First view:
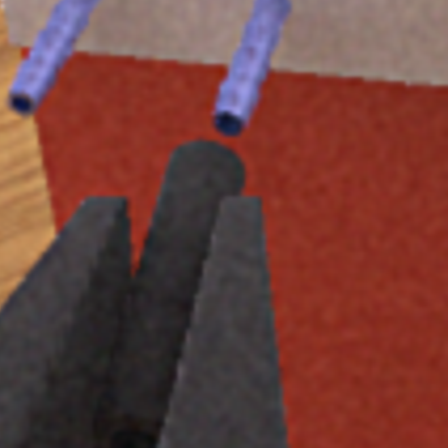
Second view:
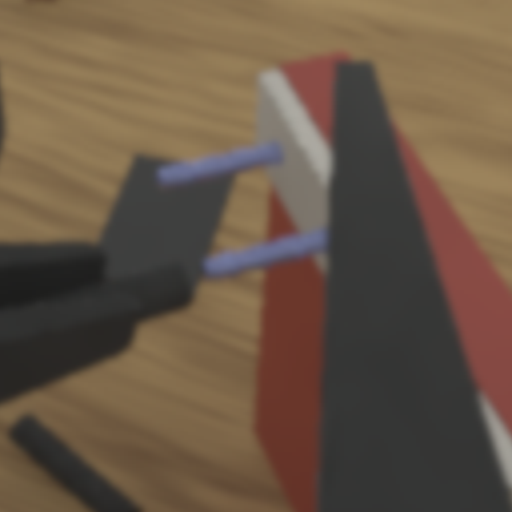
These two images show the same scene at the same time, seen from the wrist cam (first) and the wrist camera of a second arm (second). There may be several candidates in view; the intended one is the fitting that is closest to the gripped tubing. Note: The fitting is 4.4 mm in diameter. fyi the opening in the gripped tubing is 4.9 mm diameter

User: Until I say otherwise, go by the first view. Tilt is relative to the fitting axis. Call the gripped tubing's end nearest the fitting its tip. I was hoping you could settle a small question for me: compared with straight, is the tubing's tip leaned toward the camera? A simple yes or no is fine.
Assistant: No
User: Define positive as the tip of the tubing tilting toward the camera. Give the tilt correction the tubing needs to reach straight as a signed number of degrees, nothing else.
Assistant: 1.6
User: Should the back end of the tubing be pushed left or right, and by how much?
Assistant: Left, 3.9°
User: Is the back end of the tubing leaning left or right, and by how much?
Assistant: Right, 3.9°
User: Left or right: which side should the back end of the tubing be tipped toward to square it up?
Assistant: Left
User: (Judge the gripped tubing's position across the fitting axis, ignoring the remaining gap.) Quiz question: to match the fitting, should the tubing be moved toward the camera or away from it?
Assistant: Toward it
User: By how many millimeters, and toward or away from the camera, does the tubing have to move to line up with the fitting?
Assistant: 4.2 mm toward the camera.
